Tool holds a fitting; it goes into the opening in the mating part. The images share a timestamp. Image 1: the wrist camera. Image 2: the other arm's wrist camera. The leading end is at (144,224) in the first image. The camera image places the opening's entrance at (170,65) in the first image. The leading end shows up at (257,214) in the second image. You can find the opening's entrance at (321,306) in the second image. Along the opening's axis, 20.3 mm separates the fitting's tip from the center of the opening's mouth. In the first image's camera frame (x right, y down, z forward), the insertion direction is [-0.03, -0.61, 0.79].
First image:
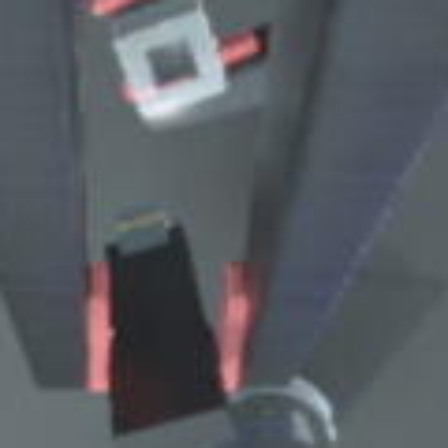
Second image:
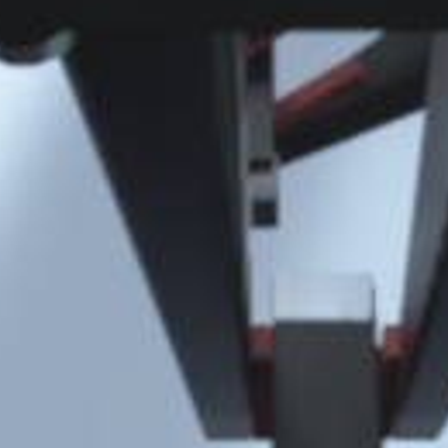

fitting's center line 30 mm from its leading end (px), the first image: (167,395)
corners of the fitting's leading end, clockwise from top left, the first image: (115,211), (160,198), (173,236), (129,249)
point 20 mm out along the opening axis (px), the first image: (186,148)
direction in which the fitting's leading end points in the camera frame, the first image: [-0.03, -0.61, 0.79]
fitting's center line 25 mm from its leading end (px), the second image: (259,74)
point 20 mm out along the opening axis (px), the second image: (317,172)
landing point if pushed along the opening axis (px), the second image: (256,348)
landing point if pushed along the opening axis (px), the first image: (133,135)

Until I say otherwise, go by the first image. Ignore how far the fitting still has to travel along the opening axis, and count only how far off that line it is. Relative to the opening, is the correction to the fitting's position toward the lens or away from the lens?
Toward the lens

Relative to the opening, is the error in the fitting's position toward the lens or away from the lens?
Away from the lens

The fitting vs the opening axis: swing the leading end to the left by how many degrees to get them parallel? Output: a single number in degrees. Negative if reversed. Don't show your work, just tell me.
0

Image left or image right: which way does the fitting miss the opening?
Image left

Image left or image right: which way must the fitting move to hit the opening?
Image right
